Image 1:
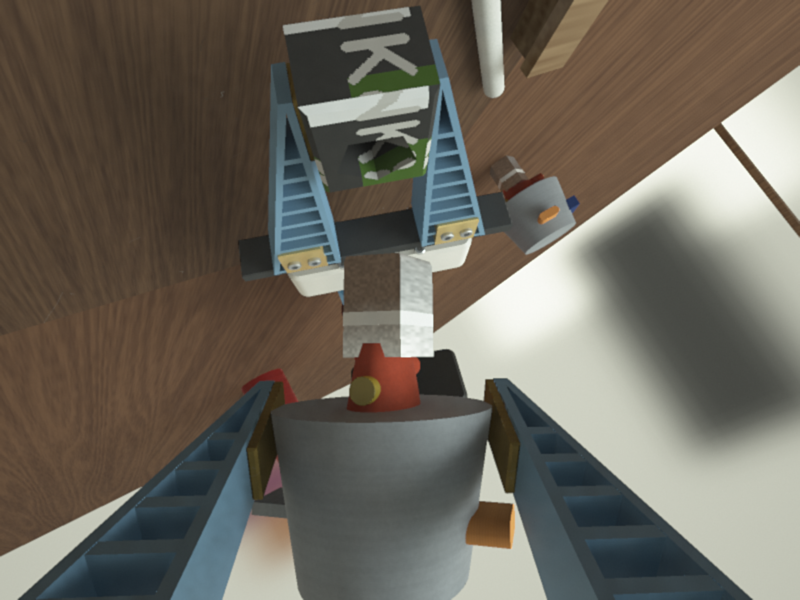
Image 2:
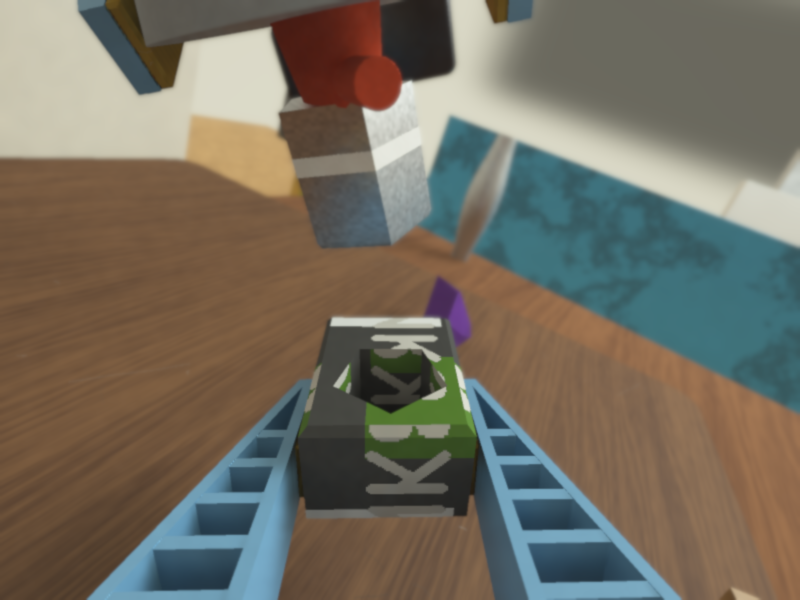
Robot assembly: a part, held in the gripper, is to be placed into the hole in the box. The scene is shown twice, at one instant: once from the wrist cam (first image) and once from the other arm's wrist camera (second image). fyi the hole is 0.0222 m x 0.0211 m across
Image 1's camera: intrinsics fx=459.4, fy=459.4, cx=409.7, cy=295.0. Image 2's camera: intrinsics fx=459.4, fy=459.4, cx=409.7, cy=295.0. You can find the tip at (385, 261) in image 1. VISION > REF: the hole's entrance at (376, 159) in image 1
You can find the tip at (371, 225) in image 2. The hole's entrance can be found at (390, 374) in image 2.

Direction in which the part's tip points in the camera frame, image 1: [-0.01, -0.99, 0.13]
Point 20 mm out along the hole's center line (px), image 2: (391, 284)
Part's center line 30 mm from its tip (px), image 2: (329, 40)
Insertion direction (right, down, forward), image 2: [-0.03, 0.90, 0.45]
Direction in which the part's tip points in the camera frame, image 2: [0.17, 0.84, 0.52]
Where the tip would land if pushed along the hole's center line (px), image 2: (373, 359)
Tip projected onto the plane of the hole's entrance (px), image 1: (361, 151)
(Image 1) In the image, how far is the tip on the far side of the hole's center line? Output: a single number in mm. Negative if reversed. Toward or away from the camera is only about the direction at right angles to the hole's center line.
-6
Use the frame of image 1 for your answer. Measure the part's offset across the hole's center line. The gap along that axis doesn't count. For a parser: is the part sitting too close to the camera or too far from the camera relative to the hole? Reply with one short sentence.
It is too close to the camera.
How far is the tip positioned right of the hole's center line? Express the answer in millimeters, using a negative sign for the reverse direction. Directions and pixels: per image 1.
-3
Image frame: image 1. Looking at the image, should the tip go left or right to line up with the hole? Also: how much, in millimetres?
Right, 3 mm
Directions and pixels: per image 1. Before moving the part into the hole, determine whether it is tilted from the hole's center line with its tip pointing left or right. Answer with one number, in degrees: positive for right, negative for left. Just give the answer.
12
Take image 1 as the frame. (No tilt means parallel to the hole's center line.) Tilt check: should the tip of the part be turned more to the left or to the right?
left
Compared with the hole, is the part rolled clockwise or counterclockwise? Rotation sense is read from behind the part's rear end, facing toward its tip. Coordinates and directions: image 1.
Counterclockwise
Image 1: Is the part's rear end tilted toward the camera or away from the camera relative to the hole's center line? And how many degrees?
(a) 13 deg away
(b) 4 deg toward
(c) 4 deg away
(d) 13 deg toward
c
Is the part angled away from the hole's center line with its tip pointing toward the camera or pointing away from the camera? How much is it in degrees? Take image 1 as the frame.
Toward, 4 deg
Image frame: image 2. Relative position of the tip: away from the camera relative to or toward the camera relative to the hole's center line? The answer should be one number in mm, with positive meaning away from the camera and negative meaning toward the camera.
5
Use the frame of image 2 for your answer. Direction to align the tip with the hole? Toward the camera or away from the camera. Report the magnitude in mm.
Toward, 5 mm
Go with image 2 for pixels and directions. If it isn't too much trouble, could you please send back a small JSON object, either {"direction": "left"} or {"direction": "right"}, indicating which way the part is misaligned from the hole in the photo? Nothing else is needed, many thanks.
{"direction": "left"}
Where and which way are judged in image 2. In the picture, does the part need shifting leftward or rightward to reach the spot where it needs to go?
It needs shifting rightward.
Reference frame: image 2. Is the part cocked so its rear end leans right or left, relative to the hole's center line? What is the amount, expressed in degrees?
Left, 12 deg
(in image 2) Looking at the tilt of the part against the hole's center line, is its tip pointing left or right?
Right
